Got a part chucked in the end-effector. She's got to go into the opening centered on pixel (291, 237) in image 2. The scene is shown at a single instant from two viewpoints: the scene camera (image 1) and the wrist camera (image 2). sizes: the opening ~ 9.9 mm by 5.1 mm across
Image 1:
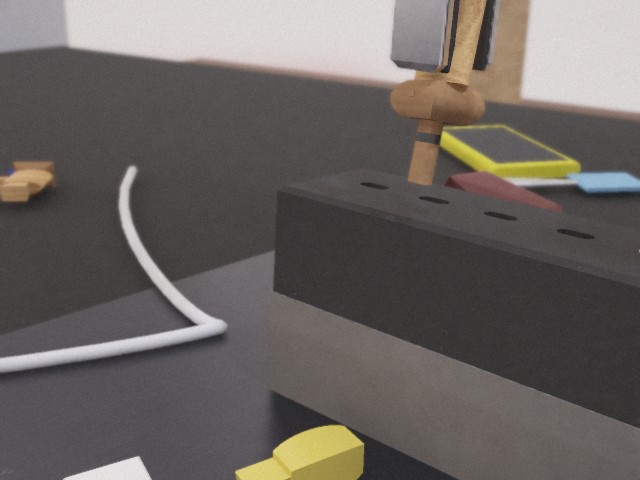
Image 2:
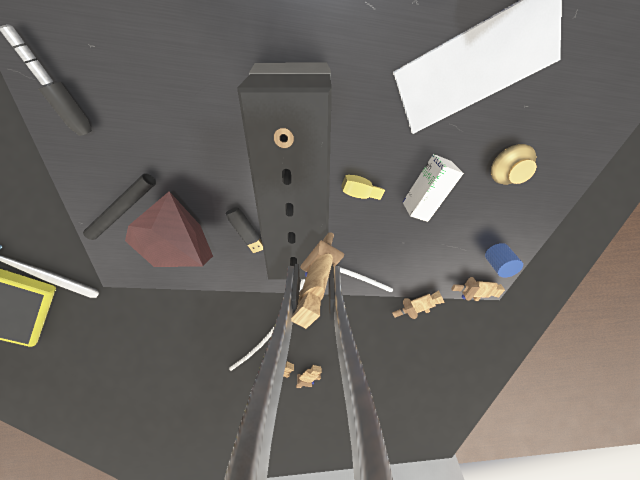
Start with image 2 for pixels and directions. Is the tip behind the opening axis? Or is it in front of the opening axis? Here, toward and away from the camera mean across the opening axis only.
in front

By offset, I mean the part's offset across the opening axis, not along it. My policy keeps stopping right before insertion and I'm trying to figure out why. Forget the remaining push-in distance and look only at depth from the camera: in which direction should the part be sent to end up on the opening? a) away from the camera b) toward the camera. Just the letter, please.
a

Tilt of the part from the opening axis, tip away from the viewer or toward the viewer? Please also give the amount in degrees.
1.0 degrees toward

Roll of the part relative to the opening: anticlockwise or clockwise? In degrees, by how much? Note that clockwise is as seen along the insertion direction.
29.4 degrees clockwise

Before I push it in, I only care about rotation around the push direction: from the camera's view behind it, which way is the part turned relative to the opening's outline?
Clockwise

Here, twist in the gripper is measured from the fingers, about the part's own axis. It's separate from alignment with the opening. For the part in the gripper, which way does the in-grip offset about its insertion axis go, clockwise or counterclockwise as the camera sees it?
clockwise

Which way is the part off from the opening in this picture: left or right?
right

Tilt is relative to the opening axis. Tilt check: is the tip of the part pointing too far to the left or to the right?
right
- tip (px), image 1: [419, 183]
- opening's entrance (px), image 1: [434, 200]
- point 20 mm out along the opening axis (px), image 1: [441, 131]
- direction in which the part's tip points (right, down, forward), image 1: [-0.19, 0.97, 0.13]
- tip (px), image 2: [328, 237]
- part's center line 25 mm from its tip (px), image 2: [320, 266]
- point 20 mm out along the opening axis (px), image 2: [289, 259]
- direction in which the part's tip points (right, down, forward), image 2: [0.21, -0.62, 0.75]
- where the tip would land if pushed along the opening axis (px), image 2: [328, 226]
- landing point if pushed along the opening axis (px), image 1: [415, 221]

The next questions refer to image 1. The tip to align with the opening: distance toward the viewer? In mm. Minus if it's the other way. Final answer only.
-24.7

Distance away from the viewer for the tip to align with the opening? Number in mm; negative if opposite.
24.7
